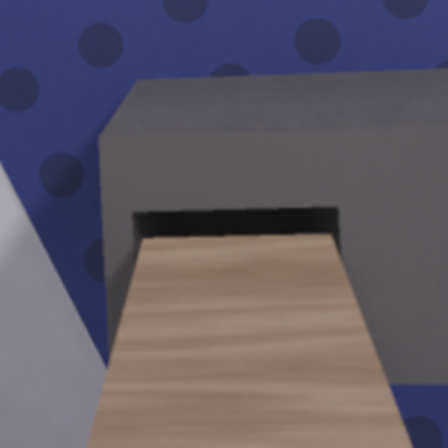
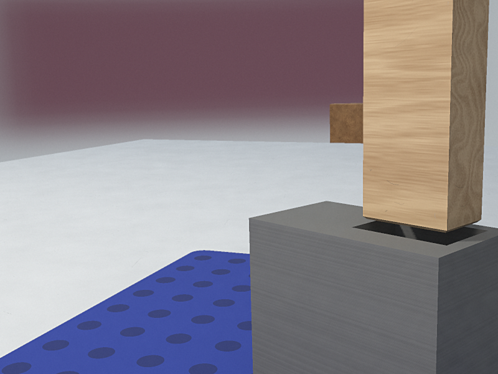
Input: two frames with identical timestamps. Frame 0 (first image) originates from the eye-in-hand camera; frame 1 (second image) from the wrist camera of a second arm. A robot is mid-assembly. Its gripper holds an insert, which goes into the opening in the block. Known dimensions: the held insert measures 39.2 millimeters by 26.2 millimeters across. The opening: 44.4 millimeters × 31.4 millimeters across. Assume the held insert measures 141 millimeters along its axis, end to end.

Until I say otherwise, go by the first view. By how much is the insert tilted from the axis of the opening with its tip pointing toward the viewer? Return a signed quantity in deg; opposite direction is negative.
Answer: 0

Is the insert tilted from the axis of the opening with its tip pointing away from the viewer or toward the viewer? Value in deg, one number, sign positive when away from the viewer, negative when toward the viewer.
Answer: 0

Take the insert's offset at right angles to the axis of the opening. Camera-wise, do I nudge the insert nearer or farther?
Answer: nearer

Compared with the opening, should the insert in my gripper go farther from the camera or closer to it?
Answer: It should go closer to the camera.
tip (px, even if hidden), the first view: (239, 296)
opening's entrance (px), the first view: (237, 282)
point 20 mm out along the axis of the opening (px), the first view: (239, 324)
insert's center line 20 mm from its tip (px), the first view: (241, 342)
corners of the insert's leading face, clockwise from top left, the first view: (149, 242), (324, 238), (330, 352), (154, 354)
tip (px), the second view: (420, 220)
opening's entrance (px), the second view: (418, 228)
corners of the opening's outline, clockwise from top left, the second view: (351, 227), (395, 215), (488, 230), (446, 245)
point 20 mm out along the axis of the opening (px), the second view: (419, 180)
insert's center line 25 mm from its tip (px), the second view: (421, 160)
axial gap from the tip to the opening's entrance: 3.2 mm
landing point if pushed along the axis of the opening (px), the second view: (420, 228)
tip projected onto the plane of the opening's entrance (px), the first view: (238, 290)

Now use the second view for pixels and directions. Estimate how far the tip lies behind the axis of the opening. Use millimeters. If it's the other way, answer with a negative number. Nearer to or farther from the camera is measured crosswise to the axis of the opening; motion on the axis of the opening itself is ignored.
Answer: 1.6
